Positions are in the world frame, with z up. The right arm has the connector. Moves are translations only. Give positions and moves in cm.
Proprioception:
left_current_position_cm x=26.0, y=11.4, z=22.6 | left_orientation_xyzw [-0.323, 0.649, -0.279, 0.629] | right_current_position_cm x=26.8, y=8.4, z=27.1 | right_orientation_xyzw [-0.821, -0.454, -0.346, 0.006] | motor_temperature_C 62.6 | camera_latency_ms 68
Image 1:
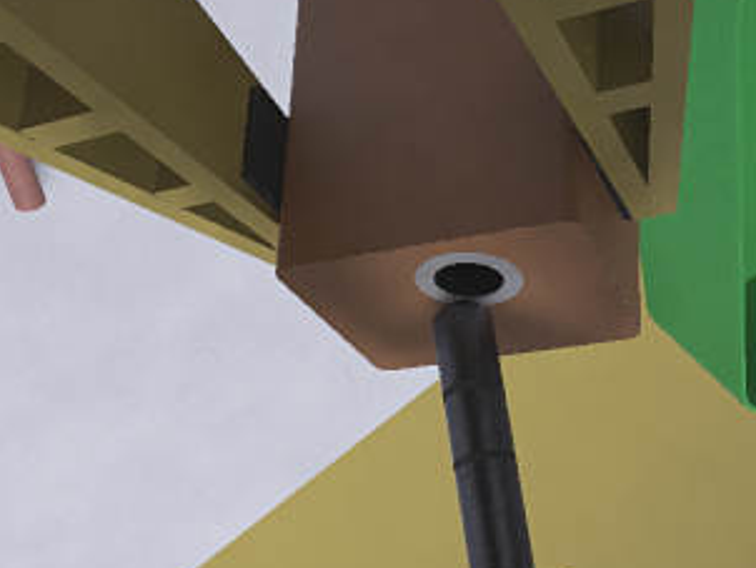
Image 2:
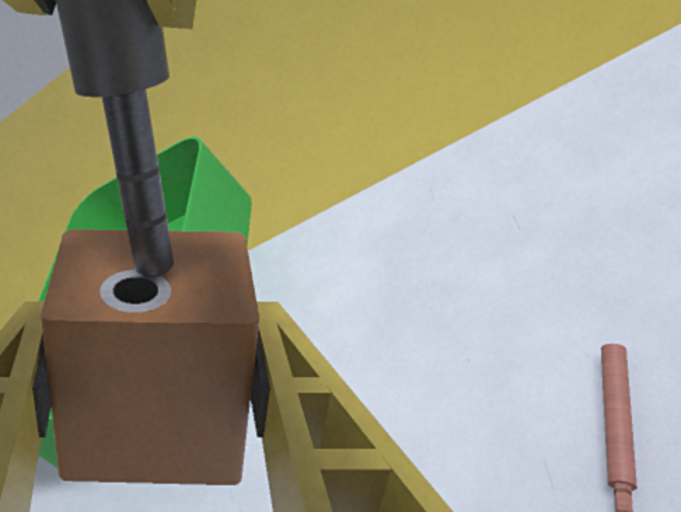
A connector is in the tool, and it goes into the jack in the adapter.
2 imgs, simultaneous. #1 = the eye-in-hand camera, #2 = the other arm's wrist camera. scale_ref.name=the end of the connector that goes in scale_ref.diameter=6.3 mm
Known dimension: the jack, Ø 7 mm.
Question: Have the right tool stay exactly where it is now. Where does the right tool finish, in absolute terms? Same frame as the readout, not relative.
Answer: x=26.8, y=8.4, z=27.1

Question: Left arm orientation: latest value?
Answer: [-0.323, 0.649, -0.279, 0.629]
